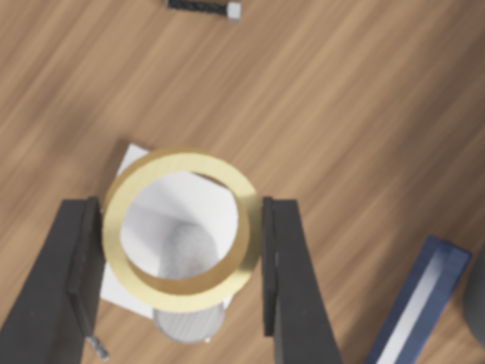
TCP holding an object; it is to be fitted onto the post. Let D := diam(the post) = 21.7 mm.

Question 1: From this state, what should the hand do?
Swing the object's back end 10° to the left, pivoting on its leading end. Shift the object 4 mm to the right and 35 mm away from the viewer. Then push it straight on.

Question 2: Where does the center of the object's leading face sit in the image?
[178, 222]

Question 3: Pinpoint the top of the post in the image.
[188, 313]

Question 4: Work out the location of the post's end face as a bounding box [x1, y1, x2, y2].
[158, 285, 218, 341]

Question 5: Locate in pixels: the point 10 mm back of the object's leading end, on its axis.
[185, 234]

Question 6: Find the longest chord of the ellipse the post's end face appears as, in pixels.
60

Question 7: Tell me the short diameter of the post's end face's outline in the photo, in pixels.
55

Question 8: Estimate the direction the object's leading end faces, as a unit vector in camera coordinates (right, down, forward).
[-0.24, -0.30, 0.92]

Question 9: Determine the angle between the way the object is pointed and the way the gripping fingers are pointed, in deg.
34

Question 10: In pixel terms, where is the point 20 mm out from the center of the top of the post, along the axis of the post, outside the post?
[187, 345]

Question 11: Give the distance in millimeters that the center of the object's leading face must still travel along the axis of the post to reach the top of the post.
26 mm

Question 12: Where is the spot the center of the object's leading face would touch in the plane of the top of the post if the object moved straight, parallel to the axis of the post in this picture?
[181, 197]

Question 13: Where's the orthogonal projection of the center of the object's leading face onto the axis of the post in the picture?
[187, 356]
